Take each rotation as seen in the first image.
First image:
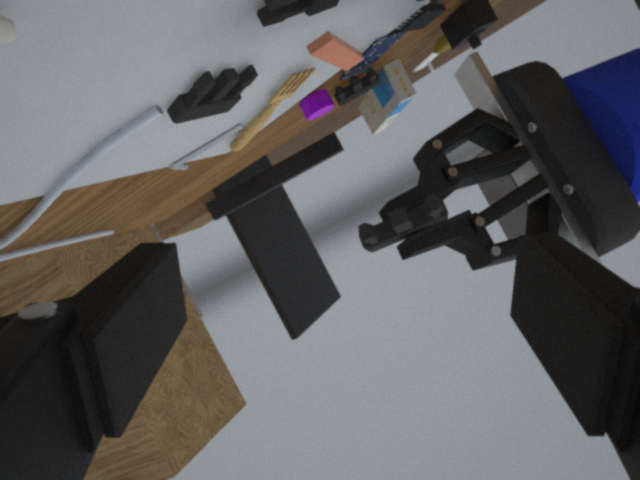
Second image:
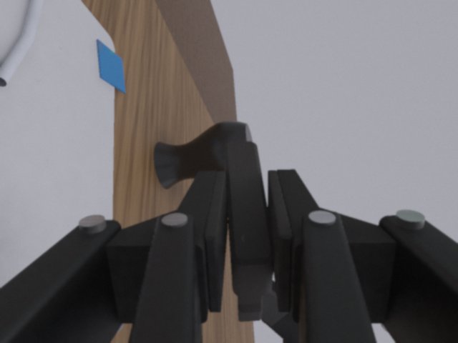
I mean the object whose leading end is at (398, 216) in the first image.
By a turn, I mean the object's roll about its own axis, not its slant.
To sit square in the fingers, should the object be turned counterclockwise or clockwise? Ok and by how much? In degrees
4.1° counterclockwise
